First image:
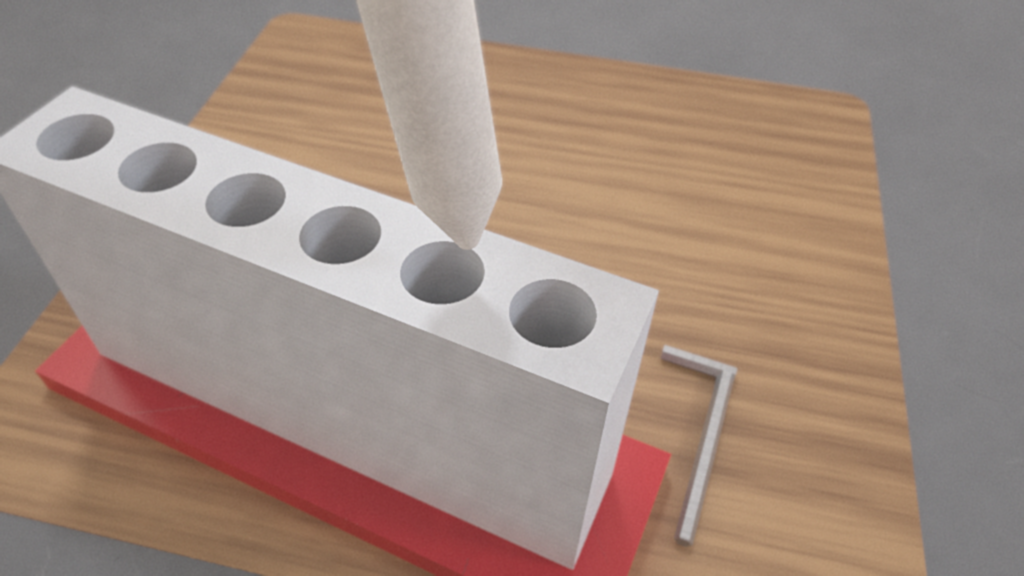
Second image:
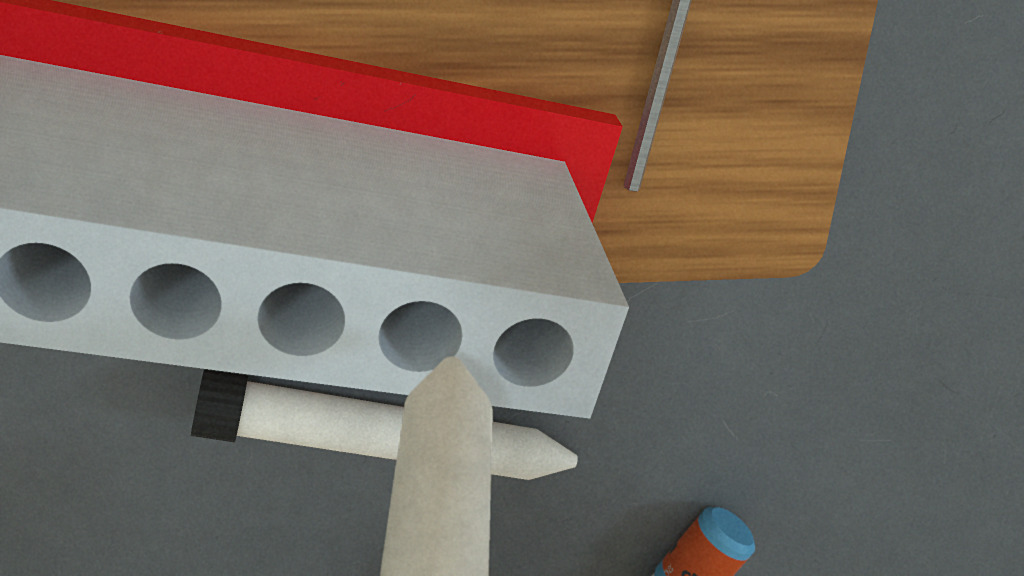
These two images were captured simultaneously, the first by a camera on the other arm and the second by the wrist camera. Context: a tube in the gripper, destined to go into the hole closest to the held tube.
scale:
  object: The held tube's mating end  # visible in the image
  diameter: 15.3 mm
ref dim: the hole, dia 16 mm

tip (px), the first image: (468, 241)
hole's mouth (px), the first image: (442, 271)
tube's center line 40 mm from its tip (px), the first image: (426, 49)
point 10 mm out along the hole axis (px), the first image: (440, 234)
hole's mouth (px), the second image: (420, 337)
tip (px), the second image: (452, 364)
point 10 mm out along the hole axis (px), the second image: (423, 366)
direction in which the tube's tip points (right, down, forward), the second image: [0.00, -0.53, 0.85]
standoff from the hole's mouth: 10 mm
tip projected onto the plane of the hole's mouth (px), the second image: (448, 336)
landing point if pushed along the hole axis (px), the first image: (469, 277)
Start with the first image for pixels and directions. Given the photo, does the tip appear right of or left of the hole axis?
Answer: right
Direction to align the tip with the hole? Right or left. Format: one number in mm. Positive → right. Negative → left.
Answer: -5
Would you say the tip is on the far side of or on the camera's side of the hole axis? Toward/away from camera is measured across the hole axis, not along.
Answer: camera's side
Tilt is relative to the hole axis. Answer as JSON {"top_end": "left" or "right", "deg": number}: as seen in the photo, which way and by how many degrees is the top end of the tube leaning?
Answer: {"top_end": "left", "deg": 8}
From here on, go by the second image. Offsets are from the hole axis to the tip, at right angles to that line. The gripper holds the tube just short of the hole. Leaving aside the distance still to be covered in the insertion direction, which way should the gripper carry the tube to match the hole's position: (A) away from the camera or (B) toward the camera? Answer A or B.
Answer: B
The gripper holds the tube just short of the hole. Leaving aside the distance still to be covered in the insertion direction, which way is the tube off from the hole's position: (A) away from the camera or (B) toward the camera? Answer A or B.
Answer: A
